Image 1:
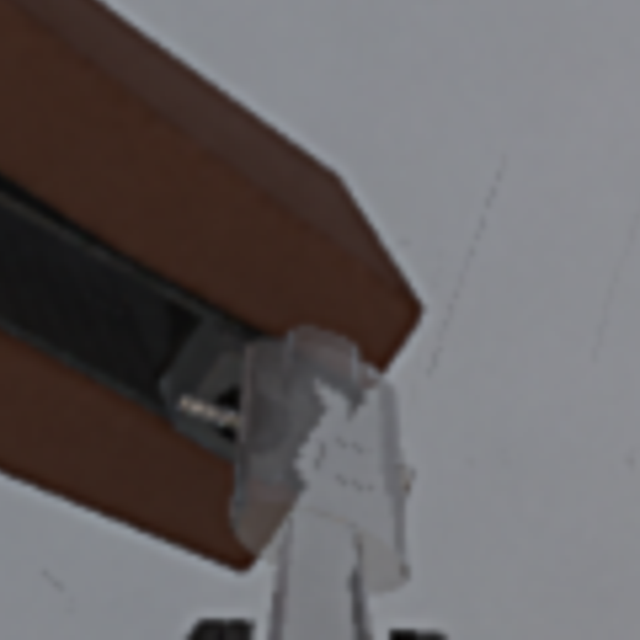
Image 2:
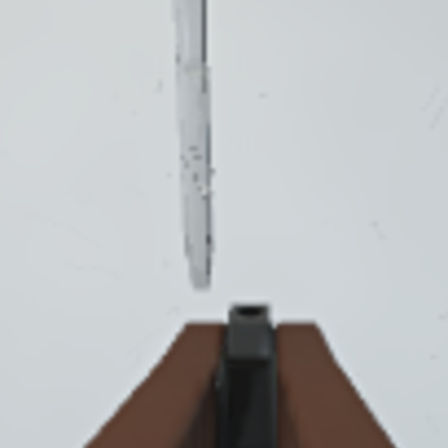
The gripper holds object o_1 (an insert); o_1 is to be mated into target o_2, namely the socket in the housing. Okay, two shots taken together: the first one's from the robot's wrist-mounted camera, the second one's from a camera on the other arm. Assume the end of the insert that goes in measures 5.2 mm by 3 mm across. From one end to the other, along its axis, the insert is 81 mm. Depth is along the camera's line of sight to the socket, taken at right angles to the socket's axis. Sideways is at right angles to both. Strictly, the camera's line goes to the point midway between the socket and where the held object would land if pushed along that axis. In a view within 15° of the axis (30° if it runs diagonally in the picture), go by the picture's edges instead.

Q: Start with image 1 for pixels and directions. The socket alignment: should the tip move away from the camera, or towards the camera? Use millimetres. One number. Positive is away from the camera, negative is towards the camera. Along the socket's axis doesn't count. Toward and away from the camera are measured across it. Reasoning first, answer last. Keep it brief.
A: Image 1: tip at [321, 351], socket at [252, 420]
Image 2: tip at [199, 282], socket at [250, 310]
Let g be the gap along the axis, d the offset away from image 1's camera, and s the offset to the right in image 1
s ≈ 6.2 mm
In image 1 it looks -2.1 mm out along the axis: 0.49 g + 0.87 d - 0.02 s = -2.1
In image 2 it looks 4.4 mm out along the axis: 0.96 g + 0.24 d + 0.16 s = 4.4
Solving: g = 4.8 mm, d = -5.0 mm
So: 5.0
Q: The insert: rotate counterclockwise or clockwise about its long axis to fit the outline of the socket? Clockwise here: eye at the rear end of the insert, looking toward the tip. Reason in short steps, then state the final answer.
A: Across its tip, its midline runs from [285, 338] to [357, 364]
Matched to the socket, that would run from [290, 329] to [352, 373]
So it's rolled about 15° counterclockwise
So: clockwise
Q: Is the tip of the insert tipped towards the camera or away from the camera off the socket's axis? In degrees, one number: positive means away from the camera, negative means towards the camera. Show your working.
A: Tip at [321, 351]
30 mm back along its center line: [320, 515]
If it were straight, that would be at [435, 584]
The difference has a component of 103.7 px towards the camera
At about 15.37 px/mm, that's 103.7 / 15.37 = 6.7 mm
Its rear end leans asin(6.7 / 30) = 13° that way, so its tip points away from the camera
So: 13
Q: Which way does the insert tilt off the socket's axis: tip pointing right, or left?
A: right
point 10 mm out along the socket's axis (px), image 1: [282, 492]
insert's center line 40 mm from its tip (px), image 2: [190, 29]
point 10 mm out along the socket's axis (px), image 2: [249, 249]
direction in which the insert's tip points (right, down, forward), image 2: [-0.01, 0.83, 0.56]
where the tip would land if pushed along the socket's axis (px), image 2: [200, 312]
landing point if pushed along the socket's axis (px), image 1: [305, 319]
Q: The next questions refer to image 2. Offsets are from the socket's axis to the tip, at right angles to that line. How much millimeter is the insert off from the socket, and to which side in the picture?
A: 8.0 mm to the left
